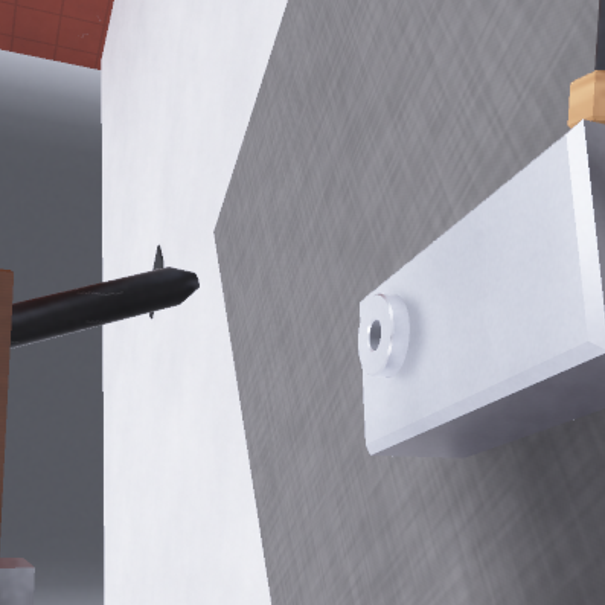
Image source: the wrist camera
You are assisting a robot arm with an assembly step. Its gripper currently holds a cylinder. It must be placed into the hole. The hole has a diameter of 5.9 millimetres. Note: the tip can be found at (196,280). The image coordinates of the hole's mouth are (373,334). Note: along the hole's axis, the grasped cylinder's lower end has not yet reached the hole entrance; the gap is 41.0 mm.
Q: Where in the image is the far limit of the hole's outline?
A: (367,333)

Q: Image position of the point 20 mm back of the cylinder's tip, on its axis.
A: (49,316)

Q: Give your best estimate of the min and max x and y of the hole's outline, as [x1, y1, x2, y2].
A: [367, 319, 380, 350]

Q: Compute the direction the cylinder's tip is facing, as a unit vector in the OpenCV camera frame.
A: [0.84, -0.29, 0.46]

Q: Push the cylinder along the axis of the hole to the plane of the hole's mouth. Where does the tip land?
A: (453,309)

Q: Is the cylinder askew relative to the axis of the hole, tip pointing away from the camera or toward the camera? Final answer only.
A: Away

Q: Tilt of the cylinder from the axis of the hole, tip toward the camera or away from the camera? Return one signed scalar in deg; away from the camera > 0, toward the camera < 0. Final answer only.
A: 5

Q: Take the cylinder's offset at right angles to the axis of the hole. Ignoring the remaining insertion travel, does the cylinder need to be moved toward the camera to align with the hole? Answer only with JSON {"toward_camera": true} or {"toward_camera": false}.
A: {"toward_camera": false}

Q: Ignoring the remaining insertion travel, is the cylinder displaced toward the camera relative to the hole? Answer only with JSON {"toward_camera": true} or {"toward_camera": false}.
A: {"toward_camera": true}

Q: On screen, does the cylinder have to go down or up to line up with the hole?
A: Down
